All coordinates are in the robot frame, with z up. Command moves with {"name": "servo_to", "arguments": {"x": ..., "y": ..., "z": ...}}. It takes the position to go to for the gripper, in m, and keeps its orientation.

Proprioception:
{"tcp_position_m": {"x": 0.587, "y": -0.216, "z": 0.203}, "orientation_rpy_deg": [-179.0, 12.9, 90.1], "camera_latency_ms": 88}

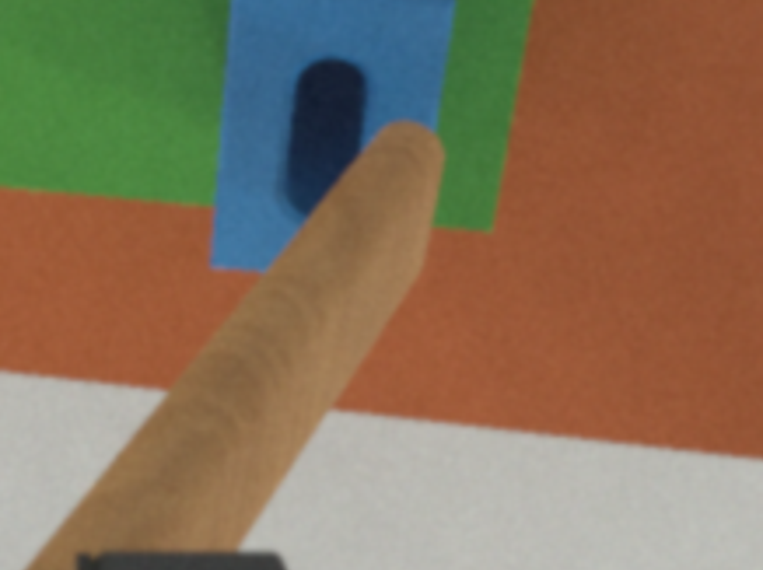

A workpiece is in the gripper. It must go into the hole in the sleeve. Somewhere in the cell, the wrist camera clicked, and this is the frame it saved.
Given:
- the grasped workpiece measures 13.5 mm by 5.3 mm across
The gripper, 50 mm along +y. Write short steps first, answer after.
Now at {"x": 0.587, "y": -0.216, "z": 0.203}
Move by {"x": 0.000, "y": 0.050, "z": 0.000}
x: 0.587 + 0.000 = 0.587
y: -0.216 + 0.050 = -0.166
z: 0.203 + 0.000 = 0.203
Answer: {"name": "servo_to", "arguments": {"x": 0.587, "y": -0.166, "z": 0.203}}
